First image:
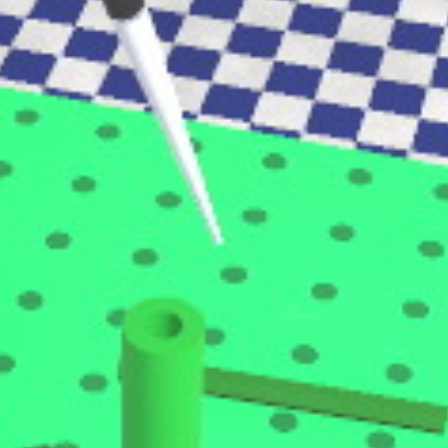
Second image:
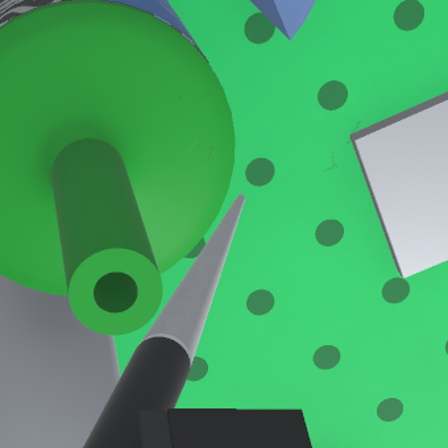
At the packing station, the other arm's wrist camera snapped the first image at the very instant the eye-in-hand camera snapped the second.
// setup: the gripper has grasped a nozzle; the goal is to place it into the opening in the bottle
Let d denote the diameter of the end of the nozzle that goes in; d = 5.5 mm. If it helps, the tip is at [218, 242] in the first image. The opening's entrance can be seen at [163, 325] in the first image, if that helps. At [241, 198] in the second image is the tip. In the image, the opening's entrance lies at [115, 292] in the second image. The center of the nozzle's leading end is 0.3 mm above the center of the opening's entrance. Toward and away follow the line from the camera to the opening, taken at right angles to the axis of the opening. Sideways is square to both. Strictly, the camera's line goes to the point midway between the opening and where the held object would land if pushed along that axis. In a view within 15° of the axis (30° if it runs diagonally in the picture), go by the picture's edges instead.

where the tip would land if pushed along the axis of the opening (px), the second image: [240, 197]
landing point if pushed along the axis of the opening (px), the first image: [218, 243]
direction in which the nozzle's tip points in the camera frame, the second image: [0.28, -0.42, 0.86]
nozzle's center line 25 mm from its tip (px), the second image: [208, 265]
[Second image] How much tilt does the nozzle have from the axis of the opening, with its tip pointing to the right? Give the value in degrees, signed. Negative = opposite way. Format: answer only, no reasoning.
+17
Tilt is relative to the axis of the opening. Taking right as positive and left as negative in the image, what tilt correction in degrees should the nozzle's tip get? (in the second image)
-17°
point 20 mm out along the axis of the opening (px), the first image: [166, 225]
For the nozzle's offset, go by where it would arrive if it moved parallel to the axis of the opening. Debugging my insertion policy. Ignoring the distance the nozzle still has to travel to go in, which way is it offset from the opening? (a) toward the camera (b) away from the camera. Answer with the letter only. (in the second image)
a
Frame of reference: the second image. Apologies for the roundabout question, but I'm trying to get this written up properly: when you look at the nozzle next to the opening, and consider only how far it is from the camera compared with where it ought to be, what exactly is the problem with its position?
It's too close to the camera
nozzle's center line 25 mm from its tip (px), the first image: [177, 136]
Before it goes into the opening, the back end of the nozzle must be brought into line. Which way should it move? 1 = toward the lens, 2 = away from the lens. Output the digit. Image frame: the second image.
2
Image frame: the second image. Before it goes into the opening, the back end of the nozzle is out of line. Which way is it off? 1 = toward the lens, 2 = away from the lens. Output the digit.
1
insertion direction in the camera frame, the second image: [-0.04, -0.44, 0.90]
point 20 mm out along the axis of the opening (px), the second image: [130, 356]
